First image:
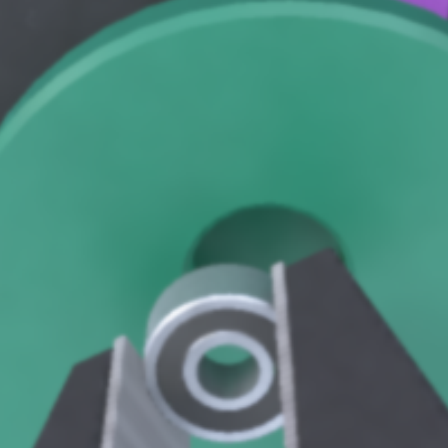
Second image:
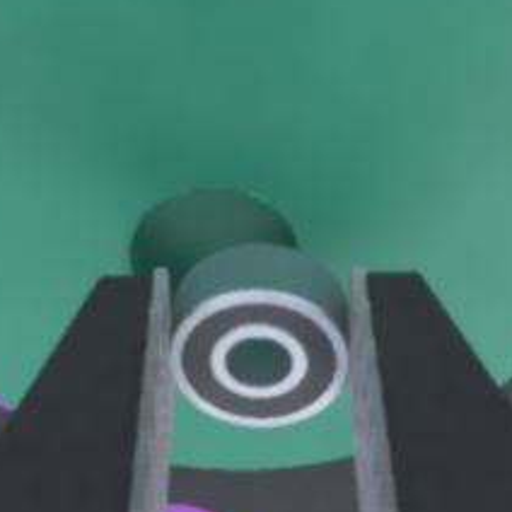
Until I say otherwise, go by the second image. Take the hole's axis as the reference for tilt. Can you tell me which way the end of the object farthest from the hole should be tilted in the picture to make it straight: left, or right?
Right
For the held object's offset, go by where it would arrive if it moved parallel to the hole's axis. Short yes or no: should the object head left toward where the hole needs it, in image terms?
Yes
